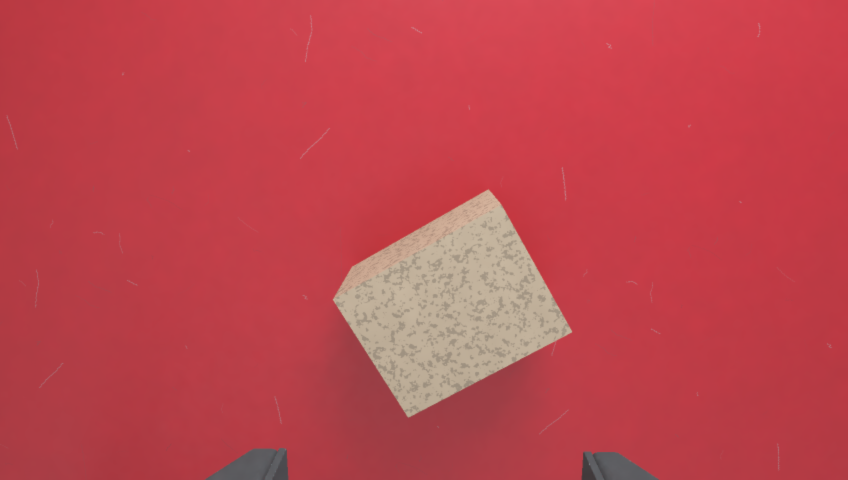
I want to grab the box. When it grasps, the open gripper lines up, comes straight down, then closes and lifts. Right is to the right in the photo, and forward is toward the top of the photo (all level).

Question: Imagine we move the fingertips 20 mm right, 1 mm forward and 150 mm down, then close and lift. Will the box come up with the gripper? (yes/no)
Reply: no

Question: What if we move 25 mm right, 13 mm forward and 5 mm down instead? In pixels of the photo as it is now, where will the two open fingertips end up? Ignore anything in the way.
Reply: [391, 420] and [680, 422]

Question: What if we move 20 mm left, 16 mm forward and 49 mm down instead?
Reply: [266, 340] and [484, 341]

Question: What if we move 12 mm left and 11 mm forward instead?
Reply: [237, 438] and [532, 441]

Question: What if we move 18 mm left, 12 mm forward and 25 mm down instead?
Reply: [246, 384] and [496, 386]
